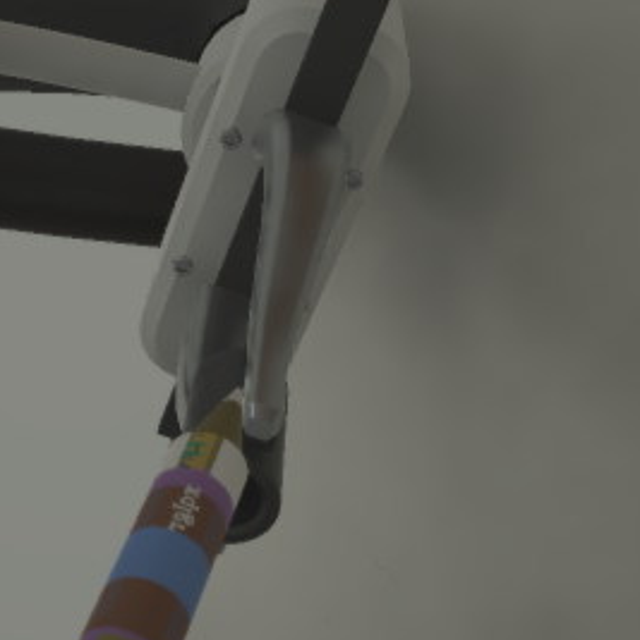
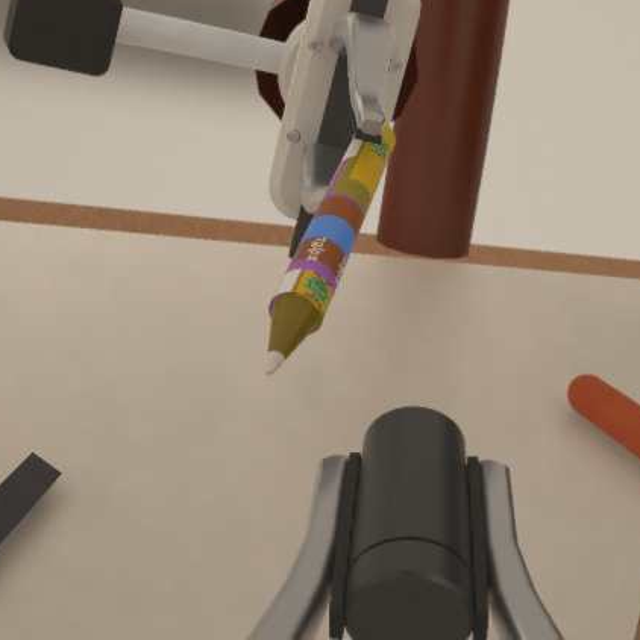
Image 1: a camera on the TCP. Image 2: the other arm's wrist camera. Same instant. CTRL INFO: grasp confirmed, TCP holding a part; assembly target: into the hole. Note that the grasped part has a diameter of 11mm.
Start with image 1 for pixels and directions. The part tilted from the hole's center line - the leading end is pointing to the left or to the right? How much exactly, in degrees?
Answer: 10° right
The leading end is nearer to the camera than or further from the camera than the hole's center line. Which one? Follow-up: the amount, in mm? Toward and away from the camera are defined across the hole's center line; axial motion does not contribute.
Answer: 27.3 mm nearer
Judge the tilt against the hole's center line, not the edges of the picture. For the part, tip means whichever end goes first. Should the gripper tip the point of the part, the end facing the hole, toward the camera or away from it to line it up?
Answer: Away from it
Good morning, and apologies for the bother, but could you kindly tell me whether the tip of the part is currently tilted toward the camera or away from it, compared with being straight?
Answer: Toward
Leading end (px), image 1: [238, 391]
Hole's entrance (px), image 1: [225, 501]
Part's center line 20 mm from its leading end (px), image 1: [201, 478]
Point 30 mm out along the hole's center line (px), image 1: [209, 627]
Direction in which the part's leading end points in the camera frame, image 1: [0.34, -0.52, 0.78]
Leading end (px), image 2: [268, 373]
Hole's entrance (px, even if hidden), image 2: [414, 446]
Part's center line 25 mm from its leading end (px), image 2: [306, 289]
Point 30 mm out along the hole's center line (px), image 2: [417, 348]
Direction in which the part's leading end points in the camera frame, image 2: [-0.16, 0.52, -0.84]
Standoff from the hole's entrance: 10.7 mm
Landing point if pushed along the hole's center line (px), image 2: [257, 411]
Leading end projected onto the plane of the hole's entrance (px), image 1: [243, 354]
